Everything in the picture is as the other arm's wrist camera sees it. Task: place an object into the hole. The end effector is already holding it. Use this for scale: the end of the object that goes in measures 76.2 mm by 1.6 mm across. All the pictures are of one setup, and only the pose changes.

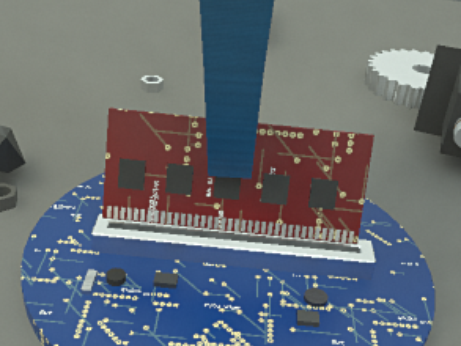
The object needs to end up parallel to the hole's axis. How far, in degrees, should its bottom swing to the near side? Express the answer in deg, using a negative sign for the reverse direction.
-21
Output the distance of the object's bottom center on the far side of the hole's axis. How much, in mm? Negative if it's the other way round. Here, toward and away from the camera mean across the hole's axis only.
-3
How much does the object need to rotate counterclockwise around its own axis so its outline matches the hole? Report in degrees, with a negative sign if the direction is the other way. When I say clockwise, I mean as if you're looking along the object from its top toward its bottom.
0

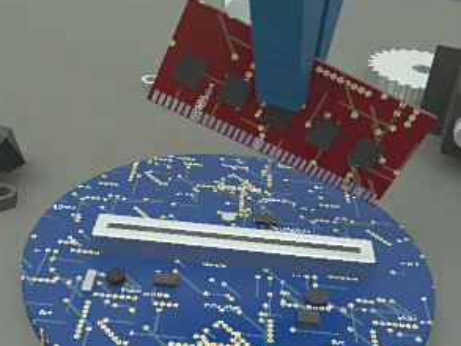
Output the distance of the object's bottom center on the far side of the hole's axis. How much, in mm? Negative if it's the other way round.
12
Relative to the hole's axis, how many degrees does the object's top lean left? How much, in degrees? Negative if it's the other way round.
-20
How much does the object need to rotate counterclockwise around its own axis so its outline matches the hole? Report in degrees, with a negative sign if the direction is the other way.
4

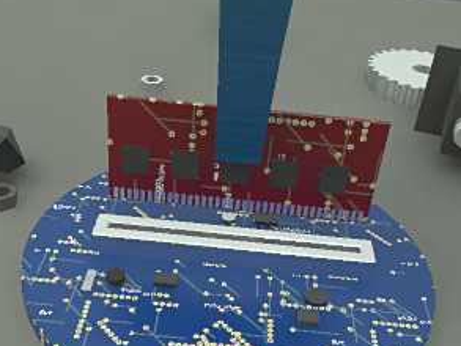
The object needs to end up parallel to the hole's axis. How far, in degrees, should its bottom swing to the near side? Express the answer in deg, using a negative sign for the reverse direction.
0
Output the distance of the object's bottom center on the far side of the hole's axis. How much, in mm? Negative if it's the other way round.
0
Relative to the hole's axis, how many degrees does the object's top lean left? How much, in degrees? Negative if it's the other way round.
0
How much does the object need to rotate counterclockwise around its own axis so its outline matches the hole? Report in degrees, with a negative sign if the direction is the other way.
0

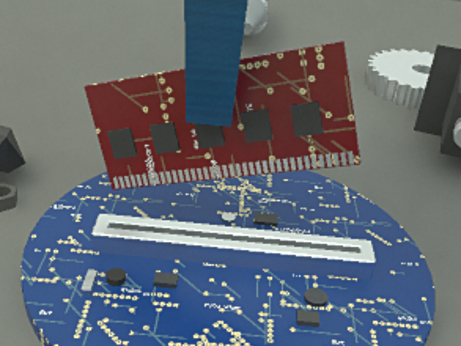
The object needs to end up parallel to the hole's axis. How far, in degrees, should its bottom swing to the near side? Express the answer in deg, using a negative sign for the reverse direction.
-14
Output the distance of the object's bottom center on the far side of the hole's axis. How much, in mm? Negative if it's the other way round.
1
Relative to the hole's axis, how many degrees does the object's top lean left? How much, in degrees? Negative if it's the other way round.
17
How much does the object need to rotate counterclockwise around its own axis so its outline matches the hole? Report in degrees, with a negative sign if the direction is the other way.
14

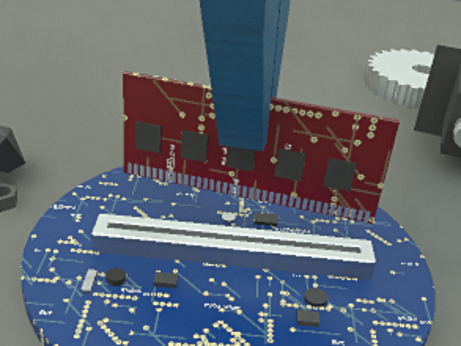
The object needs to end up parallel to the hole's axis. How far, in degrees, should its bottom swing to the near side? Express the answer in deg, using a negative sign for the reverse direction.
0
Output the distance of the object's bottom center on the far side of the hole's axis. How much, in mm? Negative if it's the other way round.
3
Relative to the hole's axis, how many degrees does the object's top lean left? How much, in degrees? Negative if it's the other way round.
0
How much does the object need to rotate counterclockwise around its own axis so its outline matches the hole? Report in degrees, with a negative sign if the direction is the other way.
11

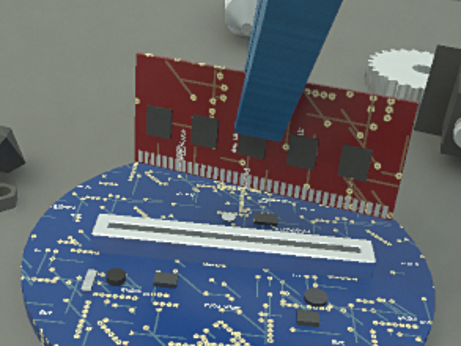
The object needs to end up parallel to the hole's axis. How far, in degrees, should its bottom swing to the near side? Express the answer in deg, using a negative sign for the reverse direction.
-6
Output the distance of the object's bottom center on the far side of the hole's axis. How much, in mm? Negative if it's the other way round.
-3
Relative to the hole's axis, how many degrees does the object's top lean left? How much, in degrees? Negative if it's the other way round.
1
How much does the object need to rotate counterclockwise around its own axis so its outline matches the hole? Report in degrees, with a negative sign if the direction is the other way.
18

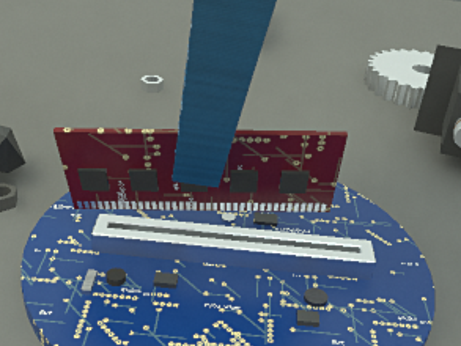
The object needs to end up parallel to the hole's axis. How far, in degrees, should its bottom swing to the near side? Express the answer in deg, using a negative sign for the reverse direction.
18
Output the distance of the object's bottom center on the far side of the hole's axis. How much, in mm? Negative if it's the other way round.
1
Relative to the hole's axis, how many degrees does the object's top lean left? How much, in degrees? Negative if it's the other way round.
3
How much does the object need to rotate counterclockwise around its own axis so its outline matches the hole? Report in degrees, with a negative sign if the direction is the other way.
-4

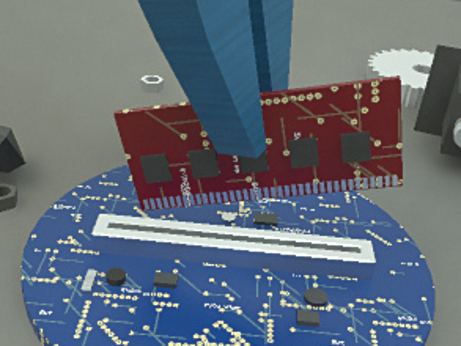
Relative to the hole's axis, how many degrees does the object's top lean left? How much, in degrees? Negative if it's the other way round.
14
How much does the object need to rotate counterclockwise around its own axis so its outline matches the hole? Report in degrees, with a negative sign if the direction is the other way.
2
